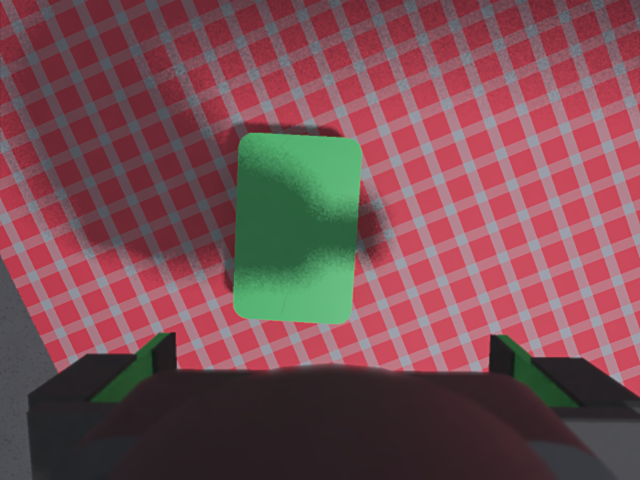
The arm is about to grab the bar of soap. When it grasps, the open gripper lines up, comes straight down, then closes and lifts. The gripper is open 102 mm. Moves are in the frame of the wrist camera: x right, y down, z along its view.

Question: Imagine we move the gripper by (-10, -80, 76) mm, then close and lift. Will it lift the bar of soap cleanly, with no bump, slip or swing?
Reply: Yes.

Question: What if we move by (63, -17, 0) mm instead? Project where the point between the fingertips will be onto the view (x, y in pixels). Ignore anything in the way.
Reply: (524, 308)

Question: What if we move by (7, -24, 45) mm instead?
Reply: (345, 276)

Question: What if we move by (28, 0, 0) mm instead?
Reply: (417, 359)

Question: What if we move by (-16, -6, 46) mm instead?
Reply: (291, 317)

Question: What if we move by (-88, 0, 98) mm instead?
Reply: (164, 312)

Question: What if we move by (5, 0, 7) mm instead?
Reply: (345, 354)

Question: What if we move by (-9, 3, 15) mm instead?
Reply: (304, 358)

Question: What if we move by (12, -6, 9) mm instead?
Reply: (365, 335)
